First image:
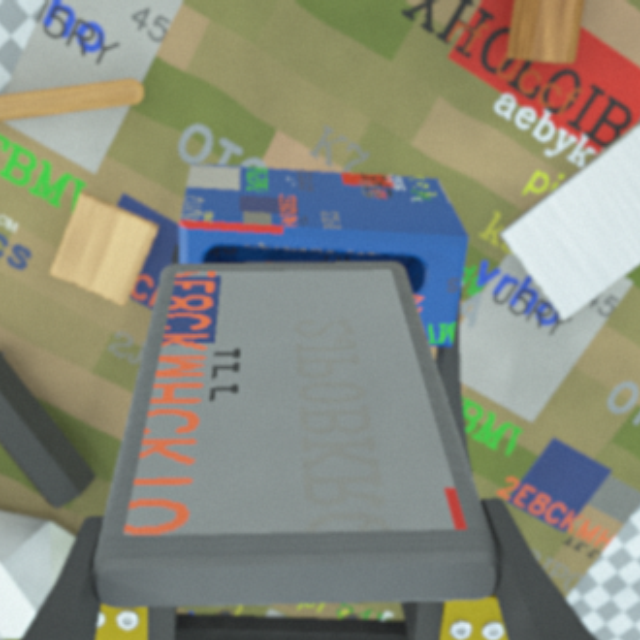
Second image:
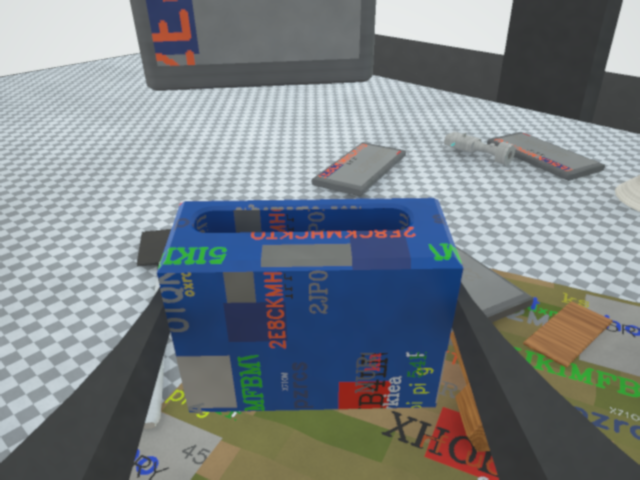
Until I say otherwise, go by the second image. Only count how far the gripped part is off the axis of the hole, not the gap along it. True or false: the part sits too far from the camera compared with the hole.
True

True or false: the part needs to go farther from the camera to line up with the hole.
False

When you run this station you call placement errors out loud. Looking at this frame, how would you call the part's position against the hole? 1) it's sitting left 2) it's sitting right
1

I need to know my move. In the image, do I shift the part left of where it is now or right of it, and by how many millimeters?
Right of it, 7.1 mm

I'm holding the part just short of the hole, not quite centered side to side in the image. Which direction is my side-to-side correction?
Rightward.

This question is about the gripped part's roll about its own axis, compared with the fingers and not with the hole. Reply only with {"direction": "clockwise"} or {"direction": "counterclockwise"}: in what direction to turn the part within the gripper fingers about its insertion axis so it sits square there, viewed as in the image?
{"direction": "counterclockwise"}

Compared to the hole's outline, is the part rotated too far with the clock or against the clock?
against

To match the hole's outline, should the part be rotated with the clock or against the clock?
with
